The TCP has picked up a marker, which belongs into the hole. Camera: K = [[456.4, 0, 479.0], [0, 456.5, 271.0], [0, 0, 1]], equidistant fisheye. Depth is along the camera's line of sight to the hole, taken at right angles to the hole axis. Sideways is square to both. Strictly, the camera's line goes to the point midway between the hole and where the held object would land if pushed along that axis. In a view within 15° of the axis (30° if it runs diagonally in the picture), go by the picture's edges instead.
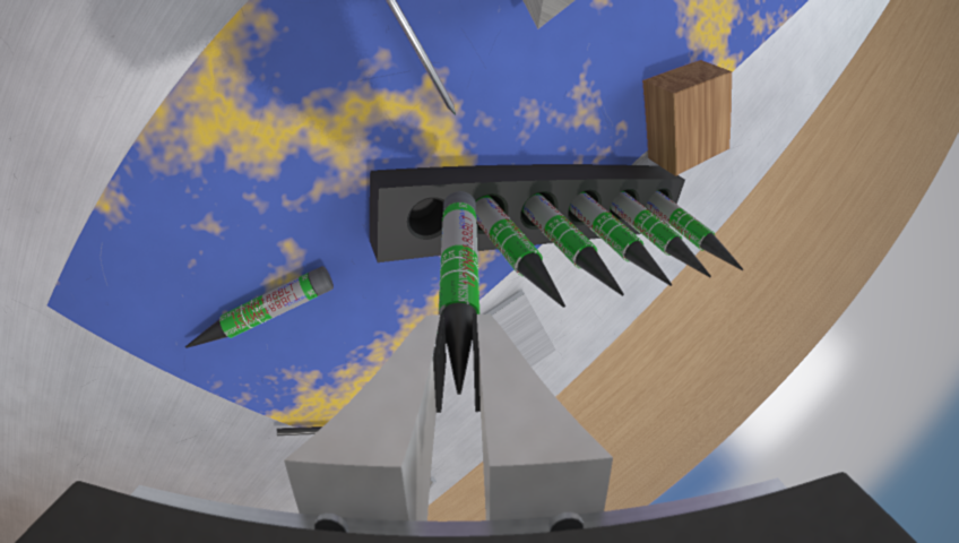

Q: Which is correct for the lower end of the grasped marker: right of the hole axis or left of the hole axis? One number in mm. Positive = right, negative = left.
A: 16.6
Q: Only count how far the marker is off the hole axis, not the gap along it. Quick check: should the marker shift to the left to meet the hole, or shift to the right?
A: It should shift to the left.
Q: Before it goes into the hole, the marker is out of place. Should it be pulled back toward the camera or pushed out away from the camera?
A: Pushed out
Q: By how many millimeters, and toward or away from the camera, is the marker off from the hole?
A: 12.8 mm toward the camera.
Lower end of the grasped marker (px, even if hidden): (459, 203)
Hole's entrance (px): (430, 218)
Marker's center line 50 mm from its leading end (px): (459, 273)
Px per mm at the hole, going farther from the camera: 1.5
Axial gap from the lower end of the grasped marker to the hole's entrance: 22.6 mm
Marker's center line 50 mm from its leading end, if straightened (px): (503, 261)
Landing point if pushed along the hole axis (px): (444, 184)
